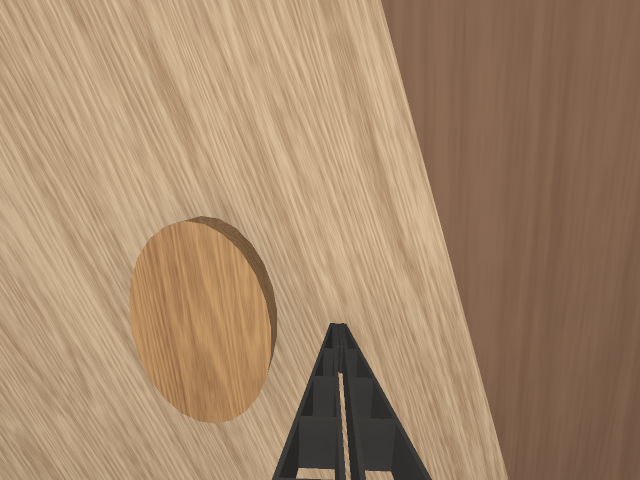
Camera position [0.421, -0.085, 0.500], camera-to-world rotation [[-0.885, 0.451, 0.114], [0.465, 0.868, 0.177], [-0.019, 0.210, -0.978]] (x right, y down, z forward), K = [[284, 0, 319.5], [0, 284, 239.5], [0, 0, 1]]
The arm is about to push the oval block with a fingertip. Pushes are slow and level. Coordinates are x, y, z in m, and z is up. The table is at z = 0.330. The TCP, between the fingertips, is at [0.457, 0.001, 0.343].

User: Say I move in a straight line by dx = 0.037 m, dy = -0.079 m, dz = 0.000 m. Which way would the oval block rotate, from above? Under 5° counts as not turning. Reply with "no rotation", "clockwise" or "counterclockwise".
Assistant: counterclockwise

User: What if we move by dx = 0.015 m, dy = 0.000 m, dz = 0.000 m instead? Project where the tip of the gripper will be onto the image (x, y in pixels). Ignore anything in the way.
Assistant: [315, 345]

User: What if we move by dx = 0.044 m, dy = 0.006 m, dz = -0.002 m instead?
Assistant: [279, 370]
